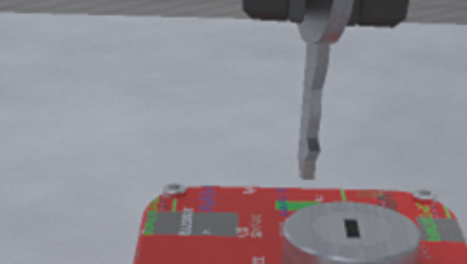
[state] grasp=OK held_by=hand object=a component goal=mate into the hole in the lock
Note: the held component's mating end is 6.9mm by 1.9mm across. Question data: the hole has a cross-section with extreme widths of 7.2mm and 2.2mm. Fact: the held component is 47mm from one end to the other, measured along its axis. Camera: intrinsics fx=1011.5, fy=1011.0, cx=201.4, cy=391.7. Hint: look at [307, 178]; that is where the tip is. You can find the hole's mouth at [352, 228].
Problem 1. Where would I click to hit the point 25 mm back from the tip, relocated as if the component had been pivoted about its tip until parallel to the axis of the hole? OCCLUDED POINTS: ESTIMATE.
[318, 18]
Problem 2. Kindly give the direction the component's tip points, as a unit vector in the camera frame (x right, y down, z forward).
[-0.05, 0.93, 0.36]
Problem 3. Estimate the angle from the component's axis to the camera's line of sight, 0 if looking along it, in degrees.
81°
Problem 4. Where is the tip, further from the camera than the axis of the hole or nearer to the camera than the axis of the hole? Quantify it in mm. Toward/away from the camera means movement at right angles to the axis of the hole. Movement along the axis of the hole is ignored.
Further, 3.7 mm
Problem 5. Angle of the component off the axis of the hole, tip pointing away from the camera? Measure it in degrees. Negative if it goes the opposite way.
-13
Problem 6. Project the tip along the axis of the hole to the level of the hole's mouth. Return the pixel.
[304, 216]
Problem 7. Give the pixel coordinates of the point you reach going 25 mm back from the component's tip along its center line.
[320, 13]
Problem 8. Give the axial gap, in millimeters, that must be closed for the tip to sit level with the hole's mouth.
6.6 mm
